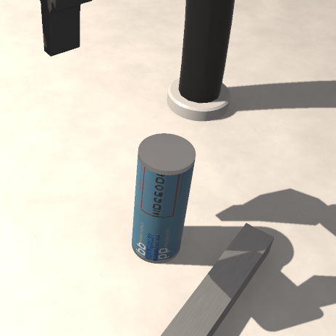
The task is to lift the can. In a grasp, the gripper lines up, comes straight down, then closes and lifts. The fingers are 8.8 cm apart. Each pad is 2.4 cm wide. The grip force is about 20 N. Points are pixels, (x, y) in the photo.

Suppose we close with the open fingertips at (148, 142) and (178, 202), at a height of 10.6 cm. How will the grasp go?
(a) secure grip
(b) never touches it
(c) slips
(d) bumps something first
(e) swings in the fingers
a
